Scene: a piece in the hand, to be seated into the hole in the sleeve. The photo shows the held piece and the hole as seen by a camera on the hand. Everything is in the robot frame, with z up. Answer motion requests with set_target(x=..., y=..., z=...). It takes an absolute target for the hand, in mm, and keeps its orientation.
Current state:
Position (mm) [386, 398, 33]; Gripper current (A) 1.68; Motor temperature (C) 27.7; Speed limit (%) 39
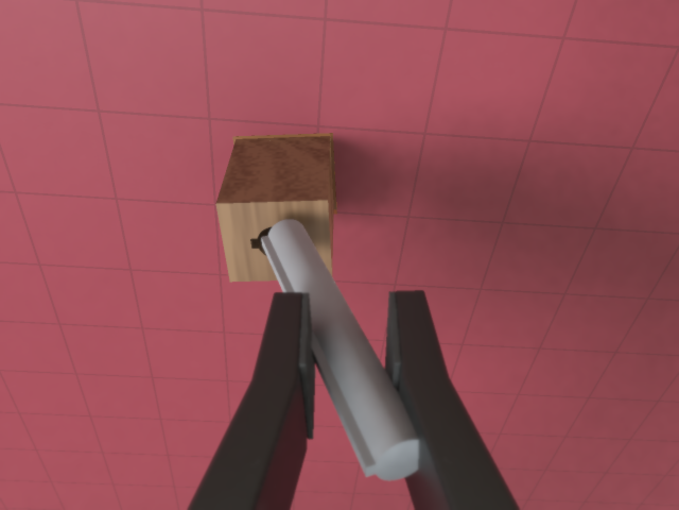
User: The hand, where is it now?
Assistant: [386, 398, 33]
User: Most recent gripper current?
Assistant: 1.68 A
